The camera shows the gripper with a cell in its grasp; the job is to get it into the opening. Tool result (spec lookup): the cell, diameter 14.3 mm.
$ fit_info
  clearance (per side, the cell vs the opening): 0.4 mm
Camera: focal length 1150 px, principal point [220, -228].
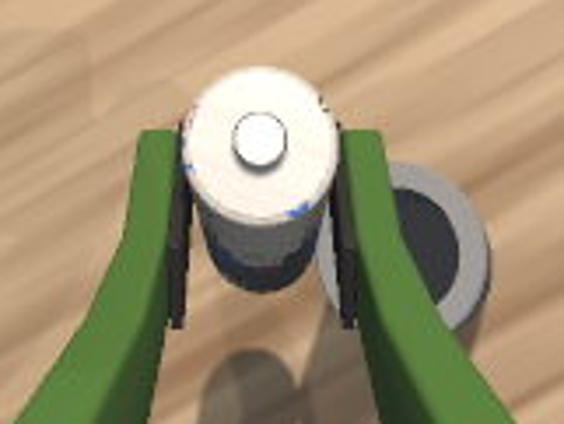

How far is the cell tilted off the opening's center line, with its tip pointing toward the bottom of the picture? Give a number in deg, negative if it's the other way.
6
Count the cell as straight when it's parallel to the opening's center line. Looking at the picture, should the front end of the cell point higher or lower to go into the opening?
higher
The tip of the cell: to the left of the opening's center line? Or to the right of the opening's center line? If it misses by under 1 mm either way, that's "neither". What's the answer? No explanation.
left
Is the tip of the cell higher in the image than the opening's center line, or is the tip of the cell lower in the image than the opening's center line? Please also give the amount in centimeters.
higher, 0.2 cm
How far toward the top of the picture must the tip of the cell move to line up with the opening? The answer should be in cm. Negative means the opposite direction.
-0.2
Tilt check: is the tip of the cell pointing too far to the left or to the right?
left
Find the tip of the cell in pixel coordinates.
[261, 233]
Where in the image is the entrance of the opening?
[398, 250]
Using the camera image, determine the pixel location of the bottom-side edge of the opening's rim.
[402, 316]
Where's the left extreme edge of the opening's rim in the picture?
[339, 251]
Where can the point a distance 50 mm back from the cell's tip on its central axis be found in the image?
[260, 142]
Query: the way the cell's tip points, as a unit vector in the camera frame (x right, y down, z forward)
[0.03, 0.51, 0.86]
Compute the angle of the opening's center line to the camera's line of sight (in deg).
6 degrees
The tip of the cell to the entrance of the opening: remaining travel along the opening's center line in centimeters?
Hard to tell from nearly end-on: about 0 to 0.6 cm. A look from the side would settle it.
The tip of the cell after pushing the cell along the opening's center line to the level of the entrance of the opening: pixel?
[265, 234]
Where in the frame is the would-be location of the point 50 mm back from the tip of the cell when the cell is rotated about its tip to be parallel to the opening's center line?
[147, 201]
